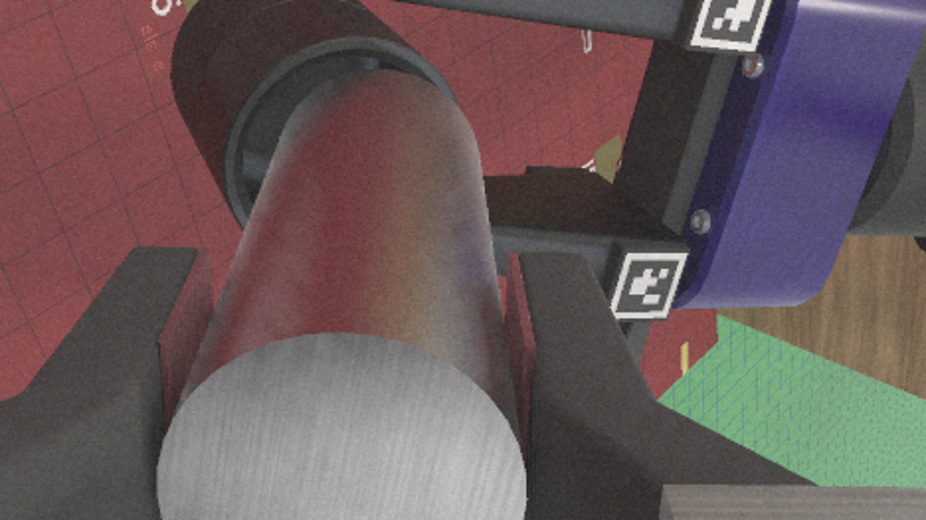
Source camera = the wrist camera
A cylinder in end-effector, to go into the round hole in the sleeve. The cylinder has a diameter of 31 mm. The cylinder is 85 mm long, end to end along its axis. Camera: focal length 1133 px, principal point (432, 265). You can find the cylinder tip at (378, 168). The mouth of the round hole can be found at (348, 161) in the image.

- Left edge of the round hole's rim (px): (245, 177)
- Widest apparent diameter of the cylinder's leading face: 203 px
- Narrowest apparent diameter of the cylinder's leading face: 191 px
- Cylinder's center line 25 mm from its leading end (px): (371, 230)
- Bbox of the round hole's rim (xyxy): [245, 60, 445, 253]
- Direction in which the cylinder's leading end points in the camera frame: [-0.01, -0.40, 0.92]
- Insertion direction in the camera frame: [-0.36, -0.46, 0.81]
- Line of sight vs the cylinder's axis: 19 degrees
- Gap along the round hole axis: 5.8 mm
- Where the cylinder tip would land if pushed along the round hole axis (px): (366, 154)
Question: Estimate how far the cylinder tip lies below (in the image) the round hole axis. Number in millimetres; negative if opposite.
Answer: -0.7
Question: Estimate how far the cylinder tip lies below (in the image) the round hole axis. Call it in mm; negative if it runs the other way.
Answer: -0.7
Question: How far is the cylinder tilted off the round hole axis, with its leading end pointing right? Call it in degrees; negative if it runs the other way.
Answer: 21
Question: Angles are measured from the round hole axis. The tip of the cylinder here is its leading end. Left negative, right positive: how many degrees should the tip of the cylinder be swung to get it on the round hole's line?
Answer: -21°
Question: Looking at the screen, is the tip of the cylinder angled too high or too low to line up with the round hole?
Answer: Too low
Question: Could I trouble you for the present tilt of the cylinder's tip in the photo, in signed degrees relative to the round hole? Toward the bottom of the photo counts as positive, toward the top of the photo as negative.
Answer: +6°
